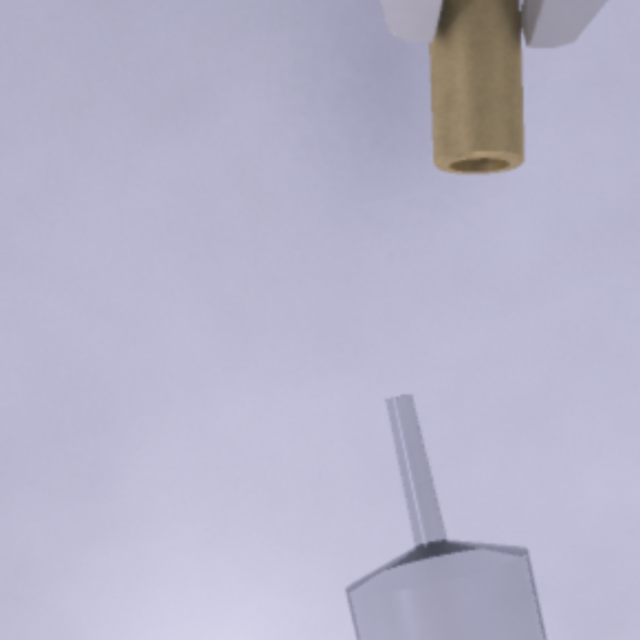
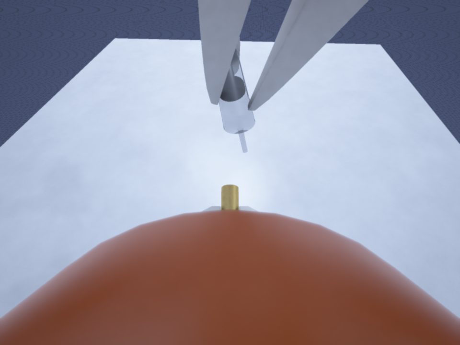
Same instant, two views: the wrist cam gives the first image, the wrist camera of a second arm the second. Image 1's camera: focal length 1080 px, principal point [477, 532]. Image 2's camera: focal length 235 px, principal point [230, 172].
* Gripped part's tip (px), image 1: [398, 396]
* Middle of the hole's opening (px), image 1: [479, 165]
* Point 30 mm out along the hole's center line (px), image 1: [488, 438]
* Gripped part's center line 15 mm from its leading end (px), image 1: [427, 526]
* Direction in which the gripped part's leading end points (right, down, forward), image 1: [-0.21, -0.97, -0.11]
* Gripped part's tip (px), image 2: [245, 151]
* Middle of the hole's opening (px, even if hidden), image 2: [229, 187]
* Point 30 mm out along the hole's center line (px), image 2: [229, 142]
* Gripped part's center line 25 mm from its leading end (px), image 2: [238, 118]
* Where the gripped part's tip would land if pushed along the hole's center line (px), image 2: [246, 188]
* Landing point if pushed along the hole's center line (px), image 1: [388, 168]
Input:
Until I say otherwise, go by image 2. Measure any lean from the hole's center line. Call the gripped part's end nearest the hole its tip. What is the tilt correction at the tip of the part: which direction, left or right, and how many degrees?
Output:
Left, 9.7°
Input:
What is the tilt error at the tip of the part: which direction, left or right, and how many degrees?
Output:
Right, 9.7°
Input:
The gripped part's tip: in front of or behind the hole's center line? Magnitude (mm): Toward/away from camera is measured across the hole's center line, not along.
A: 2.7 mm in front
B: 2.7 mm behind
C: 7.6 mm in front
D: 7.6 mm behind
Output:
B
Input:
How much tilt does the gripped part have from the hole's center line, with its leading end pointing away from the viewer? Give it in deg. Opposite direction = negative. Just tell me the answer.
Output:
+2.8
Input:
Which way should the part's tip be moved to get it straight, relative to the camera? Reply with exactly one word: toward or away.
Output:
toward
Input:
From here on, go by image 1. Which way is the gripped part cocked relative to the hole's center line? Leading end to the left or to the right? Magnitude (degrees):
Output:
10.1° left
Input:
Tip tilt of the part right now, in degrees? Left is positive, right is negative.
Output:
+10.1°
